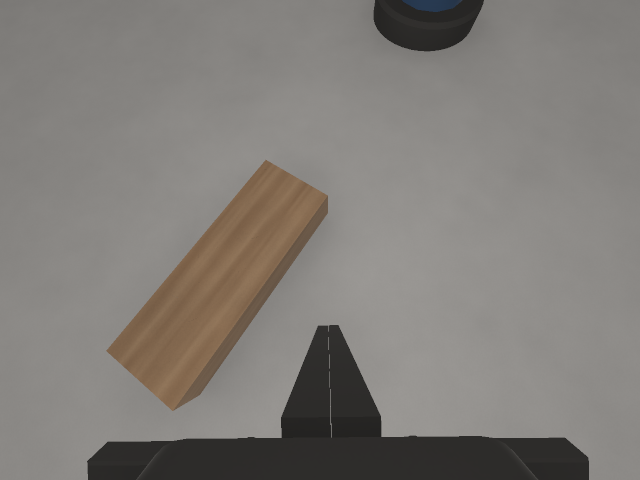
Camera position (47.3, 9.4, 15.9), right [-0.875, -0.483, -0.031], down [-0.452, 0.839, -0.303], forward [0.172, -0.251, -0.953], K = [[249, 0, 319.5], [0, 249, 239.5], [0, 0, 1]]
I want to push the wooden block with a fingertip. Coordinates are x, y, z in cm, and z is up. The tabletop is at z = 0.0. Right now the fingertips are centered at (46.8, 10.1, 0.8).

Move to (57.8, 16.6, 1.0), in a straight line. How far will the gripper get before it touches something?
About 4.4 cm

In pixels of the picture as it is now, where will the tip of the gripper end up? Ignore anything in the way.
(105, 342)

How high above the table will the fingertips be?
1.0 cm
